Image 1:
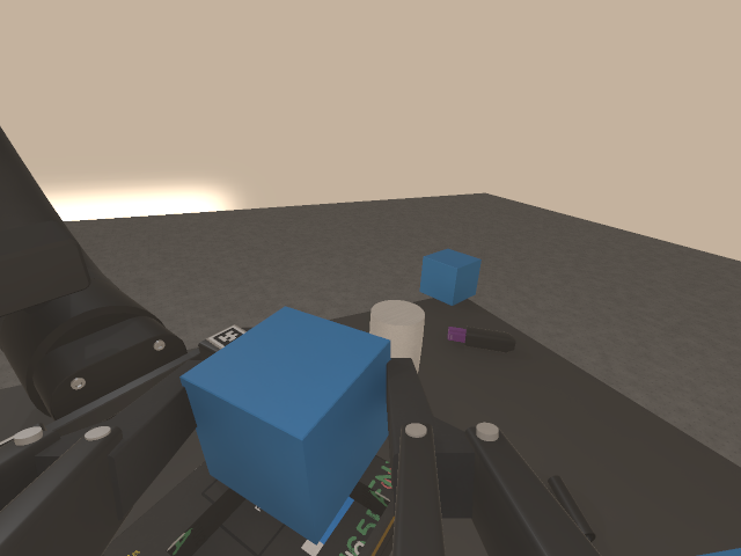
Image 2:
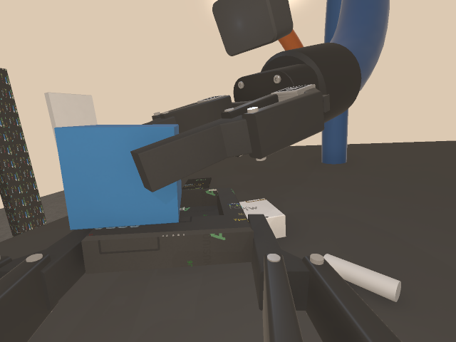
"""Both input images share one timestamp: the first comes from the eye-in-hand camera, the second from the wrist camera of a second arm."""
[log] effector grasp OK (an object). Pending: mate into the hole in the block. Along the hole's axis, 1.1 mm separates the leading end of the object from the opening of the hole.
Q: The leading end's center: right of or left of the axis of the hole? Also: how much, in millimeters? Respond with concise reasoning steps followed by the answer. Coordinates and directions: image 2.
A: Leading end at (137, 207), hole at (179, 201)
Gap along the axis ≈ 1.1 mm
Pushed straight in, it lands at (137, 209)
Its miss has a component of 42.8 px left
Scale that way ≈ 1.9 px/mm
Offset = 42.8 / 1.9 = 22.5 mm
Final answer: 22.5 mm left

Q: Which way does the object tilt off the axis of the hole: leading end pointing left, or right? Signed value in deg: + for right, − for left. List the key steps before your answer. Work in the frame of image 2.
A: Leading end at (137, 207)
30 mm back along its center line: (132, 150)
If it were straight, that would be at (132, 150)
The difference has a component of 0.2 px left
At about 2.17 px/mm, that's 0.2 / 2.17 = 0.1 mm
Its tail end leans asin(0.1 / 30) = 0° that way
Final answer: 0

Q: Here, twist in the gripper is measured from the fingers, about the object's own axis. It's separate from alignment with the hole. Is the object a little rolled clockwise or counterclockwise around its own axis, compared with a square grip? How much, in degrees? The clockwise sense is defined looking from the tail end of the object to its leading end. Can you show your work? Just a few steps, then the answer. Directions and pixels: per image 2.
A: Across its leading end, its midline runs from (91, 210) to (180, 205)
Square in the fingers, that would run from (88, 218) to (175, 198)
So it's rolled about 30° clockwise
Final answer: 30° clockwise

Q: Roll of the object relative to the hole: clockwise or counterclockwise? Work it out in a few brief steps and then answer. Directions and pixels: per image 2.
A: Across its leading end, its midline runs from (91, 210) to (180, 205)
Matched to the hole, that would run from (92, 209) to (180, 205)
So it's rolled about 2° counterclockwise
Final answer: counterclockwise

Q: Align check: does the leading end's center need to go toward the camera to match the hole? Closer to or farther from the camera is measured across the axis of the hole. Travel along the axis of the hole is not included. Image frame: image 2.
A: no
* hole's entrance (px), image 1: (284, 523)
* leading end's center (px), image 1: (304, 453)
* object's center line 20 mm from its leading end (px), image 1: (298, 411)
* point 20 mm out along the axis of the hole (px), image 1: (276, 480)
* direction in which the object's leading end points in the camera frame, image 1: [0.02, 0.89, 0.45]
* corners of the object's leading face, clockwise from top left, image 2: (70, 230), (106, 196), (181, 192), (178, 222)
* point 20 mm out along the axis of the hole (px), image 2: (178, 167)
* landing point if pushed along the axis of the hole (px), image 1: (304, 455)
